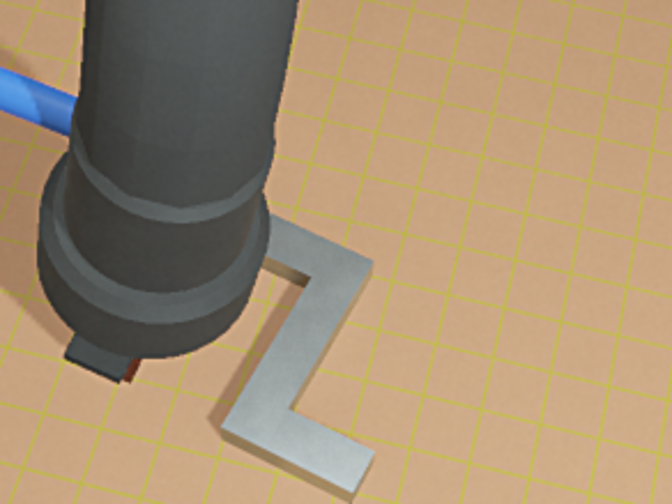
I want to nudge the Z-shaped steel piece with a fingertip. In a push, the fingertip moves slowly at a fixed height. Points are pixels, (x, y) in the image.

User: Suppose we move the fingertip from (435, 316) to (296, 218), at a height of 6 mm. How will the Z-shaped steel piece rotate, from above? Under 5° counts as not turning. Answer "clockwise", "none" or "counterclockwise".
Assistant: counterclockwise
